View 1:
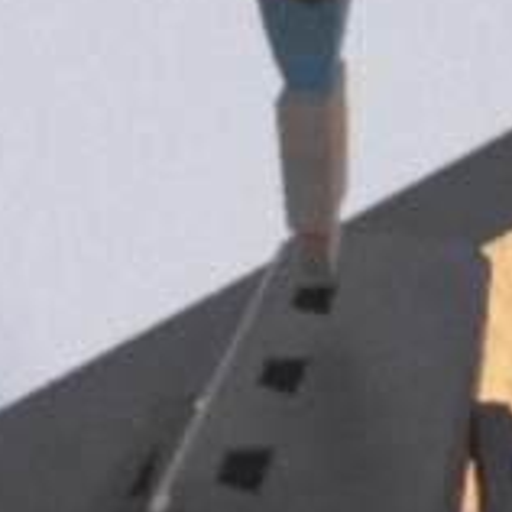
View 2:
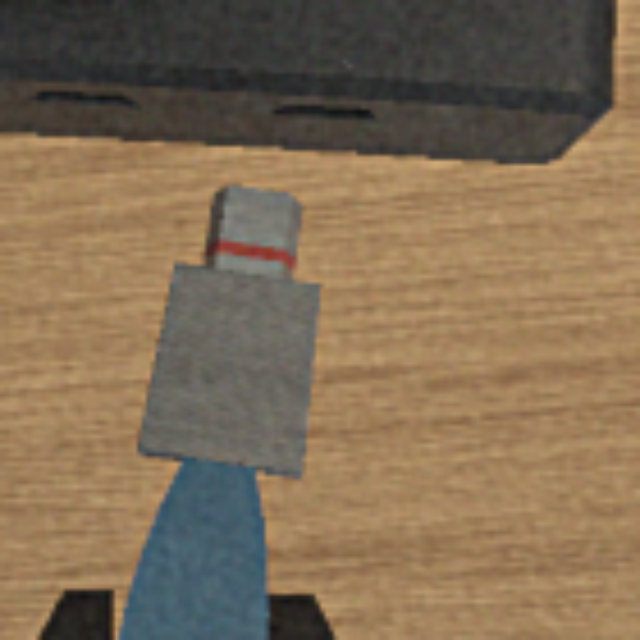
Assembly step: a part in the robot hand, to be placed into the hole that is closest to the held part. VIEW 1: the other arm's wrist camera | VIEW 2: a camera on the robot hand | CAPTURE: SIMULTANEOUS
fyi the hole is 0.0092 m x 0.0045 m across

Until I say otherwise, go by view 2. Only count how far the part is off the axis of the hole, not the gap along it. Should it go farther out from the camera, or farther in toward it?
Farther in toward the camera, 1.4 mm.
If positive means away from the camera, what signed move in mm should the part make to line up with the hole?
-1.4 mm
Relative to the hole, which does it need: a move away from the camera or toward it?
toward
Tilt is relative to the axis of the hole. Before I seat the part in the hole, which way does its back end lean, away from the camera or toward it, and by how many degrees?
Toward the camera, by 4 degrees.
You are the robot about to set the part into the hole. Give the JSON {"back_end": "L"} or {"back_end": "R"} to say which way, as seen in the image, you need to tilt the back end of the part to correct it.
{"back_end": "R"}
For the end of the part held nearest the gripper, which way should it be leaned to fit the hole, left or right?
right
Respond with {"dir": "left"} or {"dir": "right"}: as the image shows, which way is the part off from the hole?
{"dir": "left"}
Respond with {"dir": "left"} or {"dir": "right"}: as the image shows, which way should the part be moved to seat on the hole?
{"dir": "right"}
